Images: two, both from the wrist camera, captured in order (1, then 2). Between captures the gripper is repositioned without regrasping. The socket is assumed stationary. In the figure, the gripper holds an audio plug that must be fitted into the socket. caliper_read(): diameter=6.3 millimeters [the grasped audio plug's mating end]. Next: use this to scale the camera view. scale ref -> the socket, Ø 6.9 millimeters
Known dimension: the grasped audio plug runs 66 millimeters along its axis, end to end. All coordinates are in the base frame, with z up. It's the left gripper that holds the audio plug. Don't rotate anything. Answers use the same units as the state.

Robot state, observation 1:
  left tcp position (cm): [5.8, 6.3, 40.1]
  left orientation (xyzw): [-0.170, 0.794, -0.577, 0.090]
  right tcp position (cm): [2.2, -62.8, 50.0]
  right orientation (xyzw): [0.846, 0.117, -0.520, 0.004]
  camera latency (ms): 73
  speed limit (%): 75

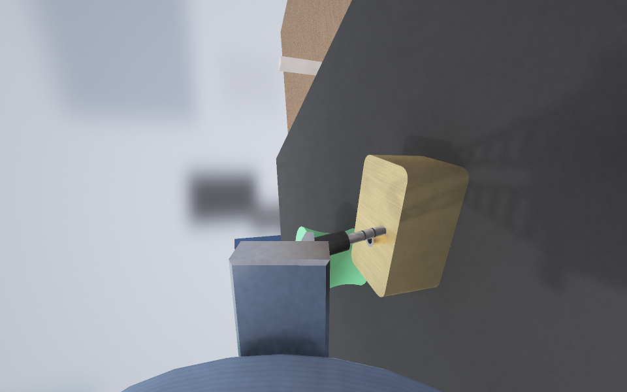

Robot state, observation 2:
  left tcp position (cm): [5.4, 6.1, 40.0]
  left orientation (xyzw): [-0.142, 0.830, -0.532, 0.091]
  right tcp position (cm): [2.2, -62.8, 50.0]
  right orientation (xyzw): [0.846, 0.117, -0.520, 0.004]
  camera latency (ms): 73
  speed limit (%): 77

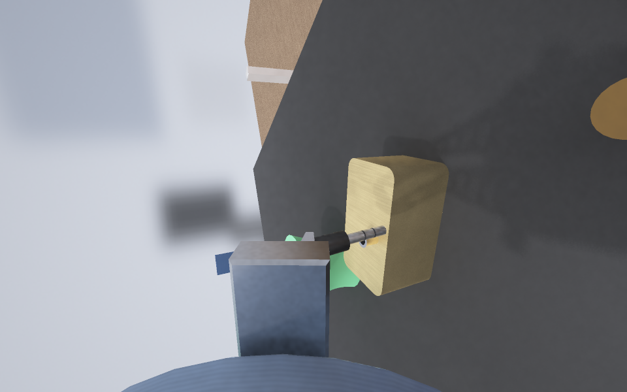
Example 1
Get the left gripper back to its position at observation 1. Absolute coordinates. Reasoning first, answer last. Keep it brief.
Now at [5.4, 6.1, 40.0]
Move by [0.4, 0.2, 0.1]
x: 5.4 + 0.4 = 5.8
y: 6.1 + 0.2 = 6.3
z: 40.0 + 0.1 = 40.1
Final answer: [5.8, 6.3, 40.1]

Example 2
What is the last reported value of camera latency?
73 ms
